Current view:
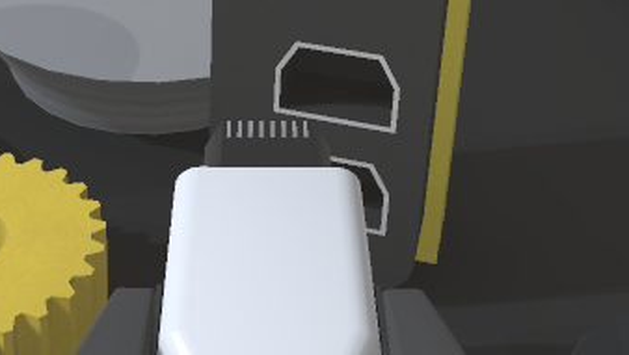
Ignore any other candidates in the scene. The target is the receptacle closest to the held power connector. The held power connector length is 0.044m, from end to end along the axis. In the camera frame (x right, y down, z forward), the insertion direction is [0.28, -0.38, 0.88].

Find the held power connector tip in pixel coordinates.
(267, 152)
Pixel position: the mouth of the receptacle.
(336, 85)
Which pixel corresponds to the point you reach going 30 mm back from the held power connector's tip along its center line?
(268, 321)
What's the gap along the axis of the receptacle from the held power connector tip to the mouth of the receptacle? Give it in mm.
18.7 mm
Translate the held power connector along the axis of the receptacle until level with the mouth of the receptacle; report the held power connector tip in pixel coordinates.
(298, 79)
